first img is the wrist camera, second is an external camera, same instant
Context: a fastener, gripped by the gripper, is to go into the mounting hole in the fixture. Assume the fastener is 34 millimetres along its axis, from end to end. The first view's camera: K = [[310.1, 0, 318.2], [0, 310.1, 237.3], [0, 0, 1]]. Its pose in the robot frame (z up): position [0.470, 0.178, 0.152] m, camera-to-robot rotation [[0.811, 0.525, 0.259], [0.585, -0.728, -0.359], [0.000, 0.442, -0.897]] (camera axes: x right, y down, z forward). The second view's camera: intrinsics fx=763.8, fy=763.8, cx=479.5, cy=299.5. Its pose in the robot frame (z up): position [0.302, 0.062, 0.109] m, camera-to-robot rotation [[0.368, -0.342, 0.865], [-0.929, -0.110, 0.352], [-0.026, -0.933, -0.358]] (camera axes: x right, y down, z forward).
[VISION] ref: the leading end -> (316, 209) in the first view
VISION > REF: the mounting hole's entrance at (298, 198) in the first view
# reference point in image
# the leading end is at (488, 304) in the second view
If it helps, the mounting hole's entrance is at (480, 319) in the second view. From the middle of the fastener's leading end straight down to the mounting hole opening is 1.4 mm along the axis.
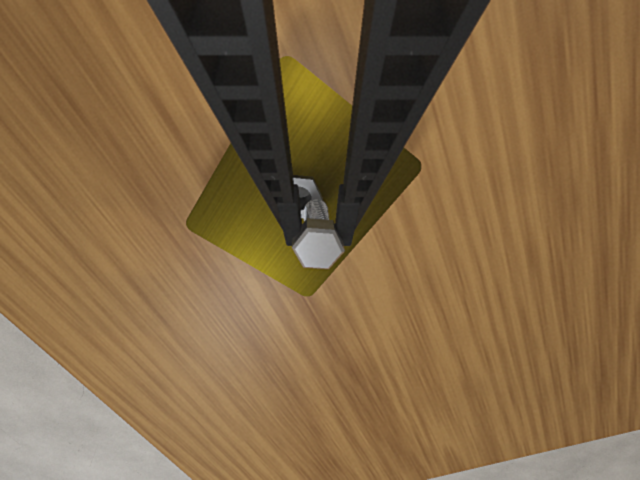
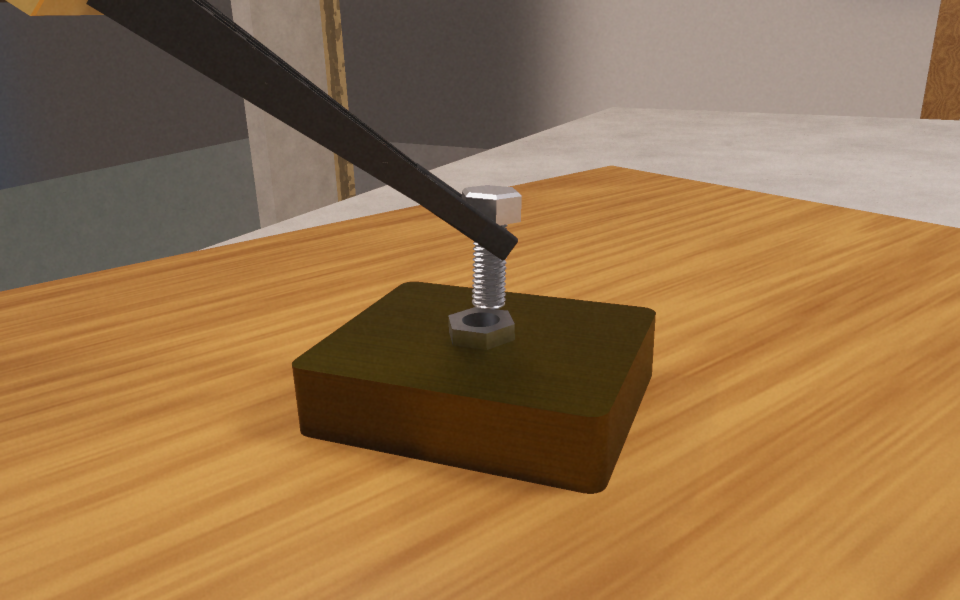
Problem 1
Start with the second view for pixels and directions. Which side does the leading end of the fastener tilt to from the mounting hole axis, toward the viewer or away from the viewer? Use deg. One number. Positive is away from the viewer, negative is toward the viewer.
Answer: -3

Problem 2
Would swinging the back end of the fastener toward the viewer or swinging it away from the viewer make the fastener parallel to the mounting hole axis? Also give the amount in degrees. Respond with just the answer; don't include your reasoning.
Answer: toward, 3 degrees

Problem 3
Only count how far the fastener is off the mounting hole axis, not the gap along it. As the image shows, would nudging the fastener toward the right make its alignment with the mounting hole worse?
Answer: Yes

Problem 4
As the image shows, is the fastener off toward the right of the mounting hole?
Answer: Yes

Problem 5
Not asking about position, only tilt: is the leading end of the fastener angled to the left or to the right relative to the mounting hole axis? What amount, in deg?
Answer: left, 3 degrees

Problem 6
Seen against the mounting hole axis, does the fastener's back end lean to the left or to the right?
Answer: right

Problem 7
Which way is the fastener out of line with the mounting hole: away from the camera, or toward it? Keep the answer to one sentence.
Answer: It is out of line away from the camera.

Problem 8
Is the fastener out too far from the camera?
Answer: Yes
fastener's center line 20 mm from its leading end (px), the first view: (317, 231)
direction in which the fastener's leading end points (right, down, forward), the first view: [-0.03, -0.49, 0.87]
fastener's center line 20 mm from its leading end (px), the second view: (490, 238)
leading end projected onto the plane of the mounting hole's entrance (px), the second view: (488, 308)
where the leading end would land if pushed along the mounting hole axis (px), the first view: (316, 208)

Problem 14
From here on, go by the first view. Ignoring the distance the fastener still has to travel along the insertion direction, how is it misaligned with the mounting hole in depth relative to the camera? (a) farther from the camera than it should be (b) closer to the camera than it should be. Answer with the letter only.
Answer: a

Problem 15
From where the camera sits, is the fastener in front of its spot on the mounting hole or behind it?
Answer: behind
